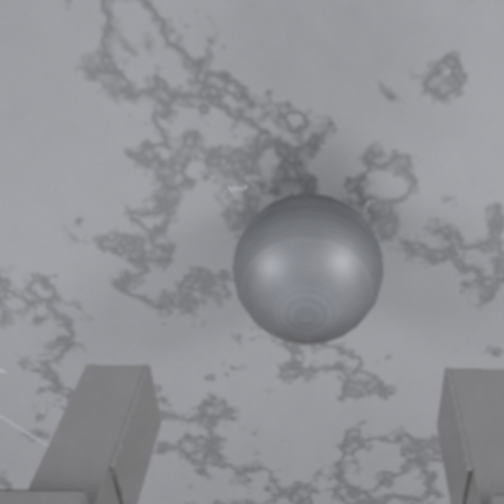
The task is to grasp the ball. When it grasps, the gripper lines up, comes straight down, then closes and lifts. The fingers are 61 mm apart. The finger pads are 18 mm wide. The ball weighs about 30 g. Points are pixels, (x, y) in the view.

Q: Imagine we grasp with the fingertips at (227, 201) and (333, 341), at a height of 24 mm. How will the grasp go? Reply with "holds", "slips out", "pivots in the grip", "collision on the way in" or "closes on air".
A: holds
